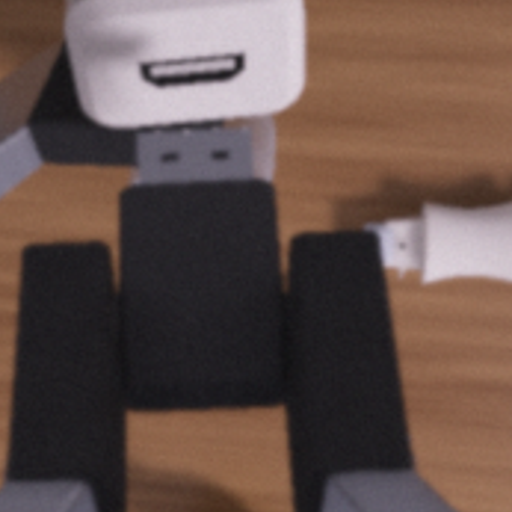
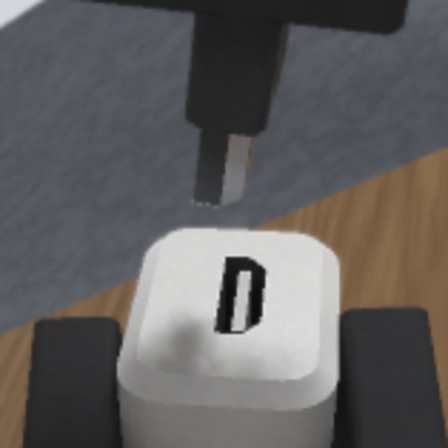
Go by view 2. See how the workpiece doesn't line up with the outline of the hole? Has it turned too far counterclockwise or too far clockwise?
clockwise
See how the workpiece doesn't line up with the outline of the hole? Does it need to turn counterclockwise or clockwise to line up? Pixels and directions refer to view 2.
counterclockwise
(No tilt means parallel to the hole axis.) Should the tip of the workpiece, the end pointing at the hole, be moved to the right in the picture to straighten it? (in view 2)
Yes
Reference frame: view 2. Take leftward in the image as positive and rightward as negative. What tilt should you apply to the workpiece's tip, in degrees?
-6.4°
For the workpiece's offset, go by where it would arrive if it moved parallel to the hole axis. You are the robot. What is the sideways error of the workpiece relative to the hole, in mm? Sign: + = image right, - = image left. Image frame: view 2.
-1.8 mm
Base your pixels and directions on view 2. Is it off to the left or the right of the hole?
left
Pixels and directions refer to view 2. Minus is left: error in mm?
-1.8 mm
